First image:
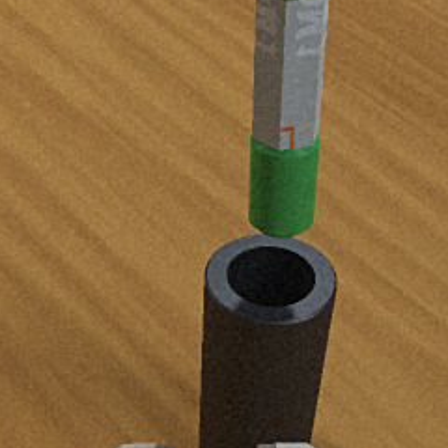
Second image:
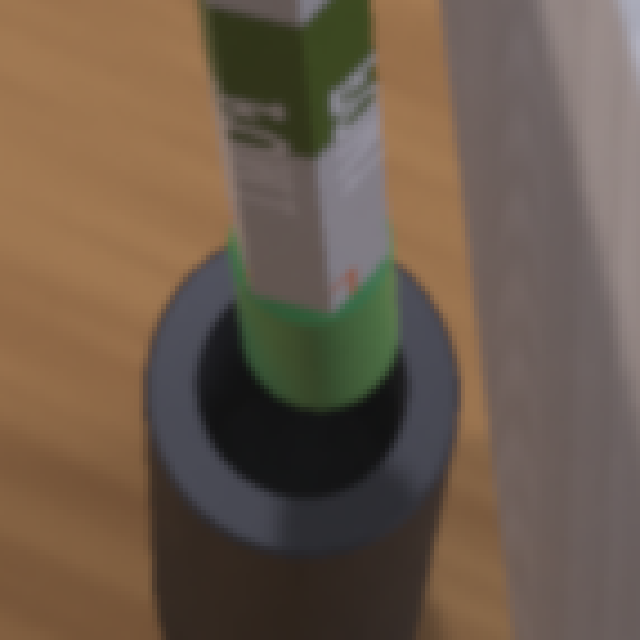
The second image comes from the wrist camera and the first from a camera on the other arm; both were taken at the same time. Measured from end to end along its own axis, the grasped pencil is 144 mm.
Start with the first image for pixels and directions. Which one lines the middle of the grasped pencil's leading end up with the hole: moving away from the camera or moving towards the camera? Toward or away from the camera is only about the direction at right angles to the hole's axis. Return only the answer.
away
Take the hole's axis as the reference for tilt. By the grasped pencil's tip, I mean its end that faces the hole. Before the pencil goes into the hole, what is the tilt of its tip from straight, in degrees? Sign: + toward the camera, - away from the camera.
+4.9°
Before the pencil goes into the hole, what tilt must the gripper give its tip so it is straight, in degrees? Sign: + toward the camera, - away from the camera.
-4.9°
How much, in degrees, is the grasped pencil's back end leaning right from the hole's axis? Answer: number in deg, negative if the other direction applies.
-2.5
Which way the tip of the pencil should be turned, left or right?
It should be turned to the left.
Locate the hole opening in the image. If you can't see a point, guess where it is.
(271, 275)
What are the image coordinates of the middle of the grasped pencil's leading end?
(280, 222)
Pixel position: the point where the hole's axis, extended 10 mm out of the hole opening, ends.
(276, 224)
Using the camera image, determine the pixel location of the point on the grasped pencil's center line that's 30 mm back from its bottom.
(291, 18)
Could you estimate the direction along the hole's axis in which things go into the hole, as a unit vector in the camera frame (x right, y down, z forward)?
[-0.04, 0.65, 0.76]
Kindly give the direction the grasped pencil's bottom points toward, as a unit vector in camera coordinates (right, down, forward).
[-0.01, 0.71, 0.70]
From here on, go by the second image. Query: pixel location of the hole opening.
(302, 384)
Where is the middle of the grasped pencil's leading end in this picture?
(321, 334)
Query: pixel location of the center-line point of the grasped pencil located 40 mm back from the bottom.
(285, 24)
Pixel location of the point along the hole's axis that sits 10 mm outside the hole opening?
(305, 331)
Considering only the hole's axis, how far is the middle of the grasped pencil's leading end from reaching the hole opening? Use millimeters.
11.1 mm
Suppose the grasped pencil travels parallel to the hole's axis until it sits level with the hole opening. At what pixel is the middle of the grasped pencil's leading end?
(316, 393)
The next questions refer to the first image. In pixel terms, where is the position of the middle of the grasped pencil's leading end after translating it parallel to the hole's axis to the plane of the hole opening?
(274, 279)
